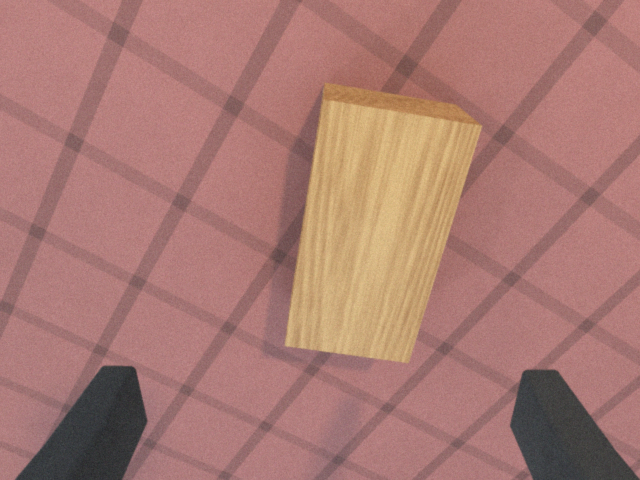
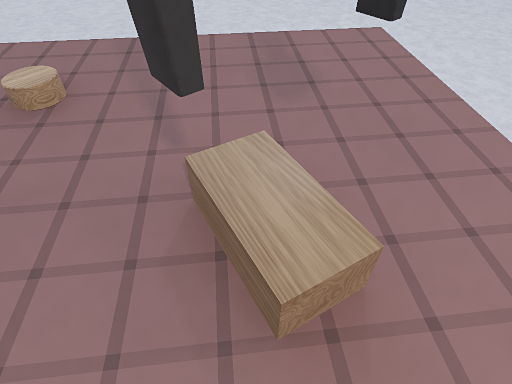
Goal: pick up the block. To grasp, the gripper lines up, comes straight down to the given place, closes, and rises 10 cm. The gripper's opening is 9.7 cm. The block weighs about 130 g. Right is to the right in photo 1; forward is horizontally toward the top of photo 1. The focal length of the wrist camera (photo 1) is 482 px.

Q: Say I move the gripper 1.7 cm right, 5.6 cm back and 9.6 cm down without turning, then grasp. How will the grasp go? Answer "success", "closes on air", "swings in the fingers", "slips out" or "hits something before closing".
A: slips out

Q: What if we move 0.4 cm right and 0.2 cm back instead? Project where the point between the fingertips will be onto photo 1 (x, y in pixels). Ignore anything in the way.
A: (341, 405)

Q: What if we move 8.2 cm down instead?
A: (328, 251)

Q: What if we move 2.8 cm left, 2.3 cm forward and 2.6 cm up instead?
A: (182, 405)
